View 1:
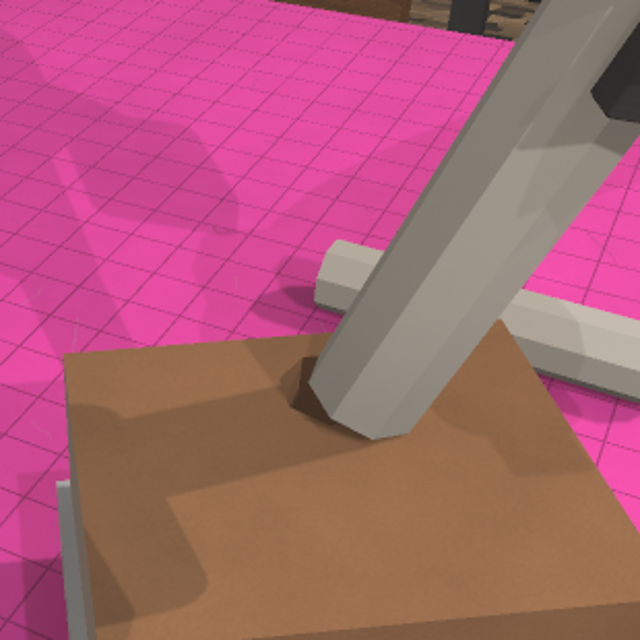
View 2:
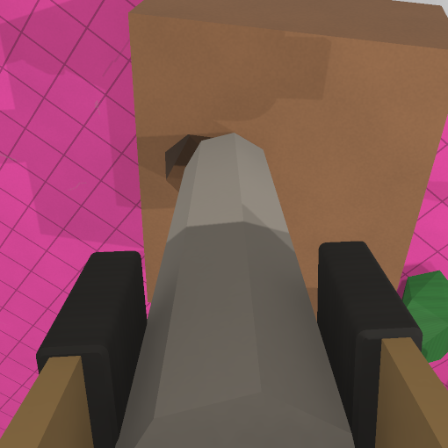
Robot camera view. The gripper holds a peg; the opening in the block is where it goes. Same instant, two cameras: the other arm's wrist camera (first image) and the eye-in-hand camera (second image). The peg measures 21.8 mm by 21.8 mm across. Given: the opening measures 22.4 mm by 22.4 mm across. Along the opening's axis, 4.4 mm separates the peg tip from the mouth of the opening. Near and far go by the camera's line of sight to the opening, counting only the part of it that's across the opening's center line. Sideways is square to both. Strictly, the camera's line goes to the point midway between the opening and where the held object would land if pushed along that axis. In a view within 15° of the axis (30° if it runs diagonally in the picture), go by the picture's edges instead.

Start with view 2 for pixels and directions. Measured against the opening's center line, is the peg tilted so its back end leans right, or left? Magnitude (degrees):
5° right

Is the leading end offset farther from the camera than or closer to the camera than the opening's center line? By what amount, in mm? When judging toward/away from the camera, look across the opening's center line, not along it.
4.8 mm closer

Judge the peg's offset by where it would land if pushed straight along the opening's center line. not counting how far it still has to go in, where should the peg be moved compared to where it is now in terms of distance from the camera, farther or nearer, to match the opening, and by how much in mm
farther, 4.8 mm

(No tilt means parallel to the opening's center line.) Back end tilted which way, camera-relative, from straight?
Toward the camera.

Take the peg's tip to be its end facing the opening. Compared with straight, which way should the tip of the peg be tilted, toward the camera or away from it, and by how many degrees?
Toward the camera, 19°

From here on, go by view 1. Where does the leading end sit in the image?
(363, 393)

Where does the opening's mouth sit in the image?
(337, 388)

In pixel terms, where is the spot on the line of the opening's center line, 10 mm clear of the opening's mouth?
(343, 349)

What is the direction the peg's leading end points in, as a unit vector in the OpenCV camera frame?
[-0.28, 0.63, 0.73]

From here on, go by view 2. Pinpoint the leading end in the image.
(228, 174)

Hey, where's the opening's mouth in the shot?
(204, 171)

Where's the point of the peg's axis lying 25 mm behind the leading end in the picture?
(229, 204)

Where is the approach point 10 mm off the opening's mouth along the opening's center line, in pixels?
(196, 190)

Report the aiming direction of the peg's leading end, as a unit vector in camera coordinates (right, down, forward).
[-0.08, -0.31, 0.95]

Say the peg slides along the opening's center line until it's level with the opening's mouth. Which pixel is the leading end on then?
(231, 166)

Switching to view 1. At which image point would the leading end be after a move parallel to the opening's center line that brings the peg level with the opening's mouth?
(360, 410)

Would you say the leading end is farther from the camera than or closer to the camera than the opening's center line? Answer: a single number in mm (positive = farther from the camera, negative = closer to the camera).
-6.1

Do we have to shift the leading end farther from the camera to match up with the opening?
yes
